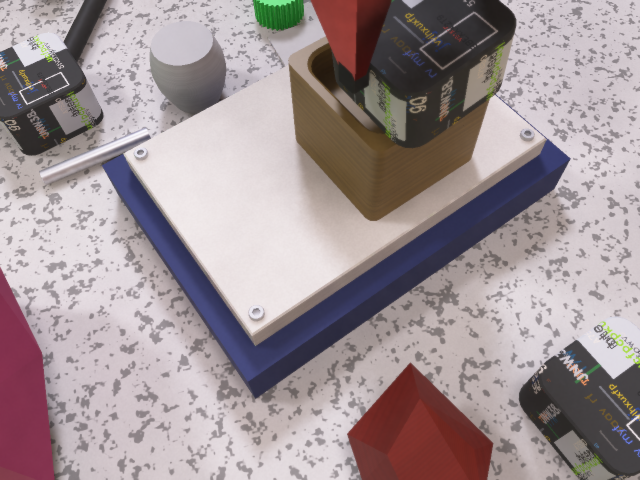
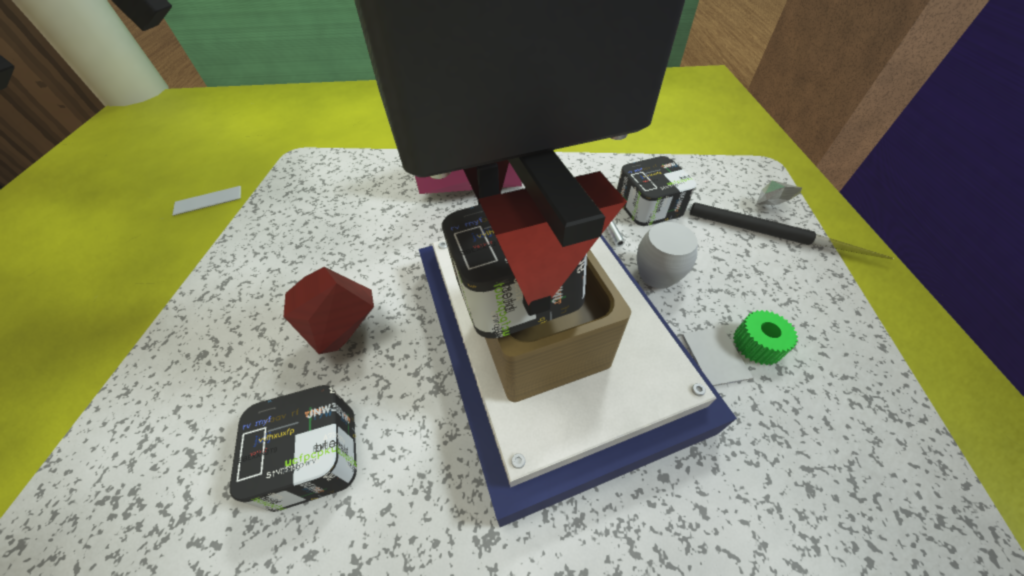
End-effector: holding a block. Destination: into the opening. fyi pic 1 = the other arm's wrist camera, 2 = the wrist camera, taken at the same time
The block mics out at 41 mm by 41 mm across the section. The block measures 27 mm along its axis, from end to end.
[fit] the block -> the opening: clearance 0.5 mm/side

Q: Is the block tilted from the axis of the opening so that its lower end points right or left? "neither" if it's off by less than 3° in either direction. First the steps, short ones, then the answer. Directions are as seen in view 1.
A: Lower end at [416, 79]
20 mm back along its center line: [419, 34]
If it were straight, that would be at [424, 29]
The difference has a component of 4.8 px left
At about 3.52 px/mm, that's 4.8 / 3.52 = 1.4 mm
Its tail end leans asin(1.4 / 20) = 4° that way, so its lower end points right
So: Right

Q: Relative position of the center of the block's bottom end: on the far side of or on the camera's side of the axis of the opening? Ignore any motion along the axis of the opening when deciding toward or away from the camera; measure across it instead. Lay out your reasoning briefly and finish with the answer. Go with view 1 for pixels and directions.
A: View 1: lower end at [416, 79], opening at [390, 69]
View 2: lower end at [517, 287], opening at [545, 284]
Let g be the gap along the axis, d the offset away from view 1's camera, and s the offset to the right in view 1
s ≈ 8.8 mm
In view 1 it looks -2.5 mm out along the axis: 0.71 g + 0.71 d - 0.02 s = -2.5
In view 2 it looks -10.5 mm across the axis (right is positive): 0.94 d - 0.33 s = -10.5
Solving: g = 4.8 mm, d = -8.1 mm
So: Camera's side

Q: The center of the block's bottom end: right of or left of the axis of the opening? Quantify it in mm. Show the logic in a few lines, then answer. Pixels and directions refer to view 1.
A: Lower end at [416, 79], opening at [390, 69]
Gap along the axis ≈ 4.8 mm
Pushed straight in, it lands at [415, 89]
Its miss has a component of 27.2 px right
Scale that way ≈ 3.08 px/mm
Offset = 27.2 / 3.08 = 8.8 mm
So: Right, 8.8 mm

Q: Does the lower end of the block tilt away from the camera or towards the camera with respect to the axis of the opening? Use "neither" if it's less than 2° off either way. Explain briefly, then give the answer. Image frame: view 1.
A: Lower end at [416, 79]
20 mm back along its center line: [419, 34]
If it were straight, that would be at [424, 29]
The difference has a component of 5.3 px towards the camera
At about 2.46 px/mm, that's 5.3 / 2.46 = 2.2 mm
Its tail end leans asin(2.2 / 20) = 6° that way, so its lower end points away from the camera
So: Away
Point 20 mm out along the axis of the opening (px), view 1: [395, 20]
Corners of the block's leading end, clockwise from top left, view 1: [329, 74], [424, 10], [508, 84], [408, 155]
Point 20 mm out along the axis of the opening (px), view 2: [547, 249]
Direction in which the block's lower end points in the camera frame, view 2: [0.09, 0.70, 0.71]
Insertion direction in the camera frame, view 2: [0.02, 0.62, 0.78]
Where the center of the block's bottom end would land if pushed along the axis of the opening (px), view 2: [517, 294]

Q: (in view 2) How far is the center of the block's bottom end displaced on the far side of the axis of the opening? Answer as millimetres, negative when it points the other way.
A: -5.1

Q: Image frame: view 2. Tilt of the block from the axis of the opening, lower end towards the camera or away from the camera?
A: Towards

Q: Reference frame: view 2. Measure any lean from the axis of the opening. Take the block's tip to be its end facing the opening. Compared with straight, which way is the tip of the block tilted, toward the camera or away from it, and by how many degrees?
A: Toward the camera, 6°

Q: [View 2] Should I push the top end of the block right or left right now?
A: Right
